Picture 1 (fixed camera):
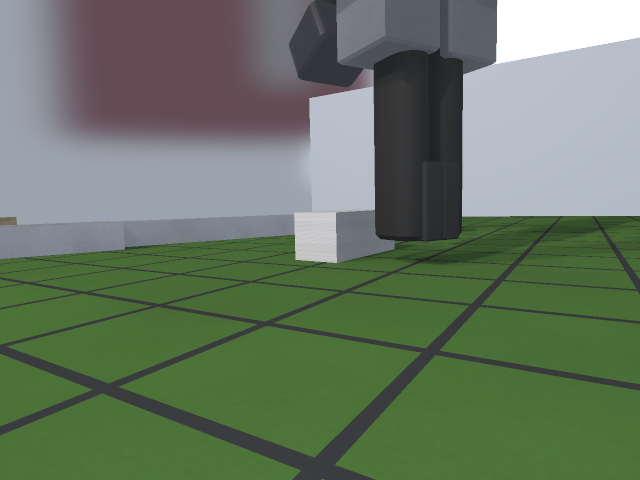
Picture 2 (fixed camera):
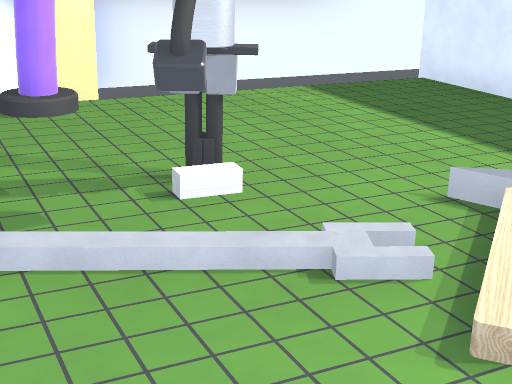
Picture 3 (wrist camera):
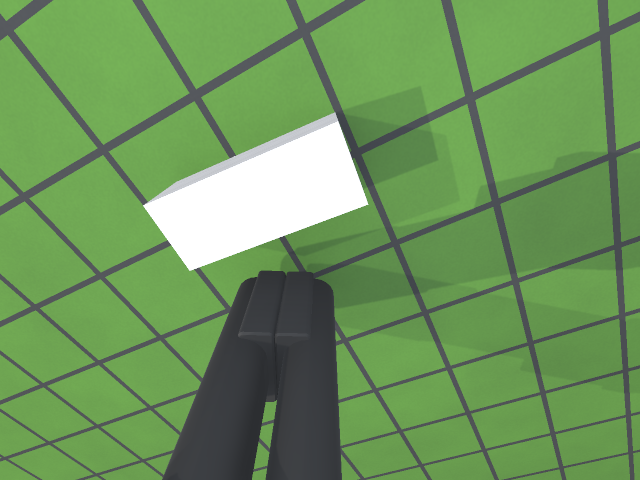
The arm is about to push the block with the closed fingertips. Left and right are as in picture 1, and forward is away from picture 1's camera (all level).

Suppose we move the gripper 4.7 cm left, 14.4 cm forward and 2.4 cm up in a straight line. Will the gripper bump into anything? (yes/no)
yes
